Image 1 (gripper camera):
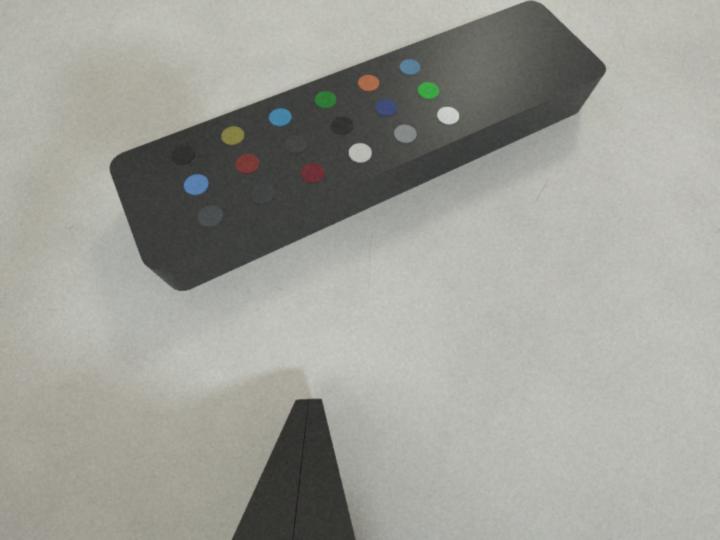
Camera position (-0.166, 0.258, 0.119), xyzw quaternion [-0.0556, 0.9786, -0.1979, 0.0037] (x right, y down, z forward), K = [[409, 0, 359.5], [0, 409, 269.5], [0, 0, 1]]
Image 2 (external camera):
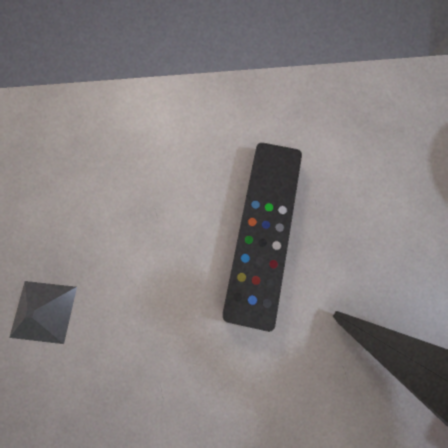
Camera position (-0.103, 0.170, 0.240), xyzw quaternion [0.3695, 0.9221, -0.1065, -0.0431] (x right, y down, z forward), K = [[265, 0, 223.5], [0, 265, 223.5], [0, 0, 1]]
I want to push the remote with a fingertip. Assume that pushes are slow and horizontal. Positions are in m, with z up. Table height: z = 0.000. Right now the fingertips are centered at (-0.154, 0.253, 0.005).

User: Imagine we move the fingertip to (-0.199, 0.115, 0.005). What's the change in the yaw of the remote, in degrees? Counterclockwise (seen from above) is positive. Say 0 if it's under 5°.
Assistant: 21

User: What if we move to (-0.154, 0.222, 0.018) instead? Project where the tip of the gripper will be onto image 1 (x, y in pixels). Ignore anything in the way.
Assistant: (325, 286)

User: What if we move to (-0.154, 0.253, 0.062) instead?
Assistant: (270, 391)
